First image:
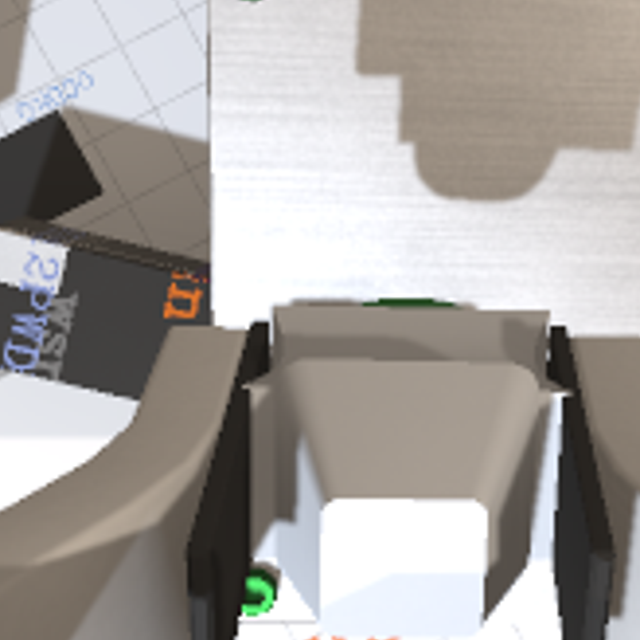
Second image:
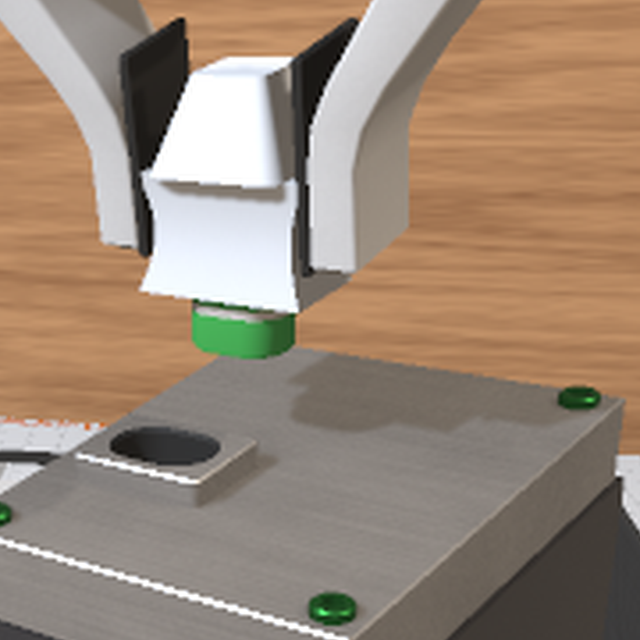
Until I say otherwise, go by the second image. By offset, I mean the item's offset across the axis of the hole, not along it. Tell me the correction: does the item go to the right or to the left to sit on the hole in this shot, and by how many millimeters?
To the left, 13.0 millimeters

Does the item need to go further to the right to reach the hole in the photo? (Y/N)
N

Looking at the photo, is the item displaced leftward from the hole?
No

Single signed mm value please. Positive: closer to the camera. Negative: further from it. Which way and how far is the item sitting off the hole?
-10.2

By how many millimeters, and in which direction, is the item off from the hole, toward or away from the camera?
10.2 mm away from the camera
